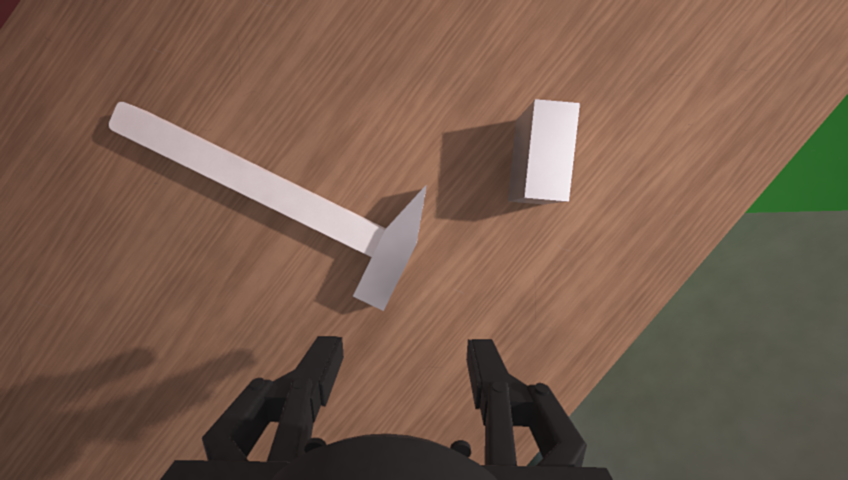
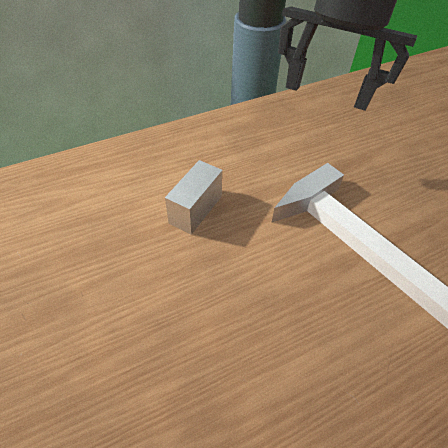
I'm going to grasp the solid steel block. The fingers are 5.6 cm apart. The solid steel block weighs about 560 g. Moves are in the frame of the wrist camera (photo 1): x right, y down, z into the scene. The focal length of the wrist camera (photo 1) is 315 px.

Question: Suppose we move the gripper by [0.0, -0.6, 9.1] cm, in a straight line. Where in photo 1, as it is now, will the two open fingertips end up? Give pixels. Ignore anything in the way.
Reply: [374, 297] and [450, 299]

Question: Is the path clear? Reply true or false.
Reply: false

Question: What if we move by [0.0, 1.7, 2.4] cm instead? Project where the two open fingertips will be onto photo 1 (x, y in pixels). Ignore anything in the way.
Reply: [354, 363] and [460, 365]

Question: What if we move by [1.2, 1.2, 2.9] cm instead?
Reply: [378, 351] and [481, 353]

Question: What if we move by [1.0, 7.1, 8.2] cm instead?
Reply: [387, 407] and [465, 408]

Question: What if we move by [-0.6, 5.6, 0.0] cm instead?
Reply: [329, 470] and [452, 472]
